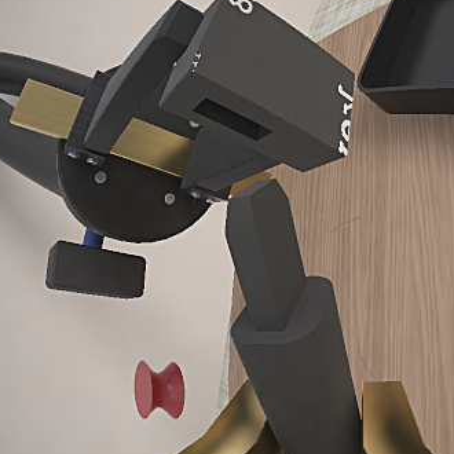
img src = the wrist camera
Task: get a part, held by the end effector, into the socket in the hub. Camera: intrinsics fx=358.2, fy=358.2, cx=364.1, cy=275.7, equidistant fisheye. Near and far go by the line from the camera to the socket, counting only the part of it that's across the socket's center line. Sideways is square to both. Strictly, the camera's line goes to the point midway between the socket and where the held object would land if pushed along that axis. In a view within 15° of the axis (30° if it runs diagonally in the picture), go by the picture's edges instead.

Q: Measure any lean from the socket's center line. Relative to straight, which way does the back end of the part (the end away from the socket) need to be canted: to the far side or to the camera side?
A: Camera side
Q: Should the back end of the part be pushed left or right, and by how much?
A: Left, 24°
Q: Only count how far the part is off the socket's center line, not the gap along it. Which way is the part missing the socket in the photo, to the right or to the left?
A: It's missing it to the right.
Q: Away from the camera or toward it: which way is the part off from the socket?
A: toward
